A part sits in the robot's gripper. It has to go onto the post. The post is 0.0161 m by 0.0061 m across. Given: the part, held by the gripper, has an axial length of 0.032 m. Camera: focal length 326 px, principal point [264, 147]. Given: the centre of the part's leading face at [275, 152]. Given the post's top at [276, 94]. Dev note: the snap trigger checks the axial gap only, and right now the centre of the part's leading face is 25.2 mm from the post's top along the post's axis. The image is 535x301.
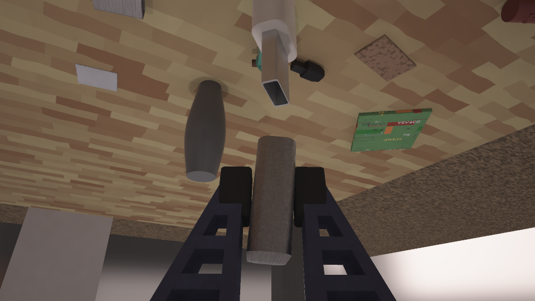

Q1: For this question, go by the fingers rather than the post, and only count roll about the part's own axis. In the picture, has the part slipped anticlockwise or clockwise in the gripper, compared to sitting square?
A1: clockwise
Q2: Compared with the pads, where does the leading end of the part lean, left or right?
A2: right
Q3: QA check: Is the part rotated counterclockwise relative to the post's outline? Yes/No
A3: No
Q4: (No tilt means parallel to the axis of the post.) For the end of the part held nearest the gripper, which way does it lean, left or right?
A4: left
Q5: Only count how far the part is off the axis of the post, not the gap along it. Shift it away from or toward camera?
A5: Away
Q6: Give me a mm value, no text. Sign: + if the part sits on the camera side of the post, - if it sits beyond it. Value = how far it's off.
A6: 3
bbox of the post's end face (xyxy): [260, 78, 290, 107]
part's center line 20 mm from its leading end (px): [270, 214]
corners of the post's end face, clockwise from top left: [260, 82], [277, 78], [290, 104], [274, 107]
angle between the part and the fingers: 11.4°
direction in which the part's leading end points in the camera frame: [0.08, -0.88, 0.46]
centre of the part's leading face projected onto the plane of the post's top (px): [274, 88]
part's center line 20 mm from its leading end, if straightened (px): [276, 214]
